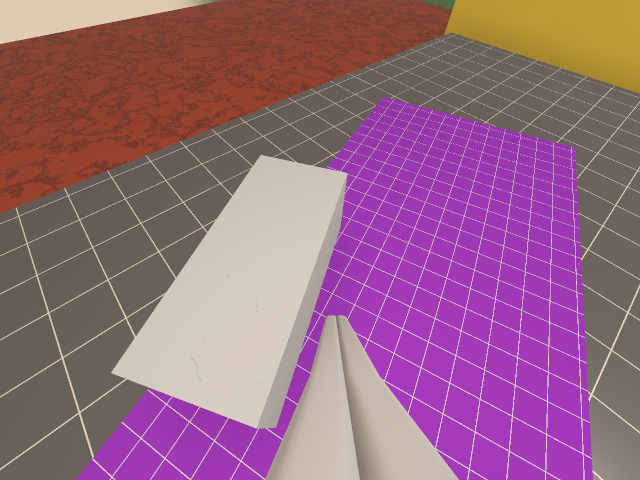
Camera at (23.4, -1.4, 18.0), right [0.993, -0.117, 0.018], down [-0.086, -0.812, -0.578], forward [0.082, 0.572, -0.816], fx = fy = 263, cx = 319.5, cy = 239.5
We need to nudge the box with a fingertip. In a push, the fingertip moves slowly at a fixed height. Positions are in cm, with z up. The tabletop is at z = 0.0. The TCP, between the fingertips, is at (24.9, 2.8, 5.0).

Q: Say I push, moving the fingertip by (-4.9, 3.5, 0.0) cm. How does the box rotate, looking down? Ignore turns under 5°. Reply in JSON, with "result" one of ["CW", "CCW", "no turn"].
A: {"result": "CW"}

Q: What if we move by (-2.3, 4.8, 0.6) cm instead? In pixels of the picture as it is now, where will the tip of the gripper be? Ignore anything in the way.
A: (284, 238)

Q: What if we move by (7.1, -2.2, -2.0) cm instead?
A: (470, 358)
